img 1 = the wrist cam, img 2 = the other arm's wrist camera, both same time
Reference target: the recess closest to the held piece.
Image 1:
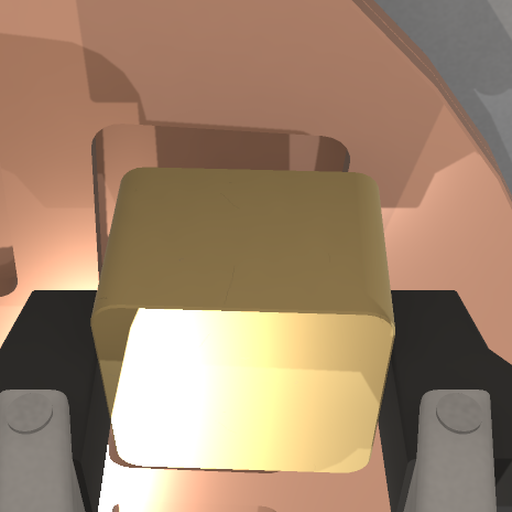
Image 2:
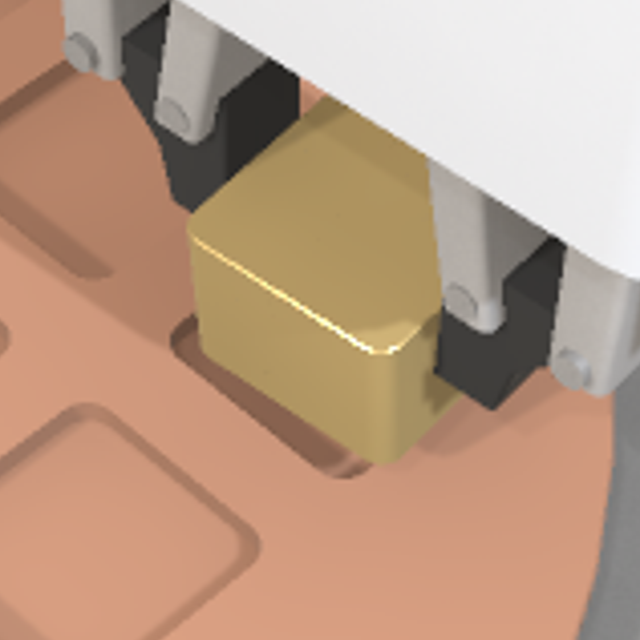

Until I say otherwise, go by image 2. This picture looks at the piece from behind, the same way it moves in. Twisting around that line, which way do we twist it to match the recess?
Clockwise.
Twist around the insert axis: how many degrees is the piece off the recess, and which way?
4°, counterclockwise
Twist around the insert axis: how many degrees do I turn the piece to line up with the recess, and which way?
4°, clockwise
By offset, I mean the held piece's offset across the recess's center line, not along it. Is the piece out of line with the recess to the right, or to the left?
right
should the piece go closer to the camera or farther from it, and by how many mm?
farther from the camera, 2.8 mm
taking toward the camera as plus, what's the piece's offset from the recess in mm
+2.8 mm
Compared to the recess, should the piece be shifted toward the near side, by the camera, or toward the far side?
Toward the far side, 2.8 mm.
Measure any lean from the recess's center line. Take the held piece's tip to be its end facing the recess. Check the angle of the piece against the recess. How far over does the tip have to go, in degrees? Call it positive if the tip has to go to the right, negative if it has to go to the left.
-3°
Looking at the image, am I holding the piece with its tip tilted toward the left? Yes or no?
No
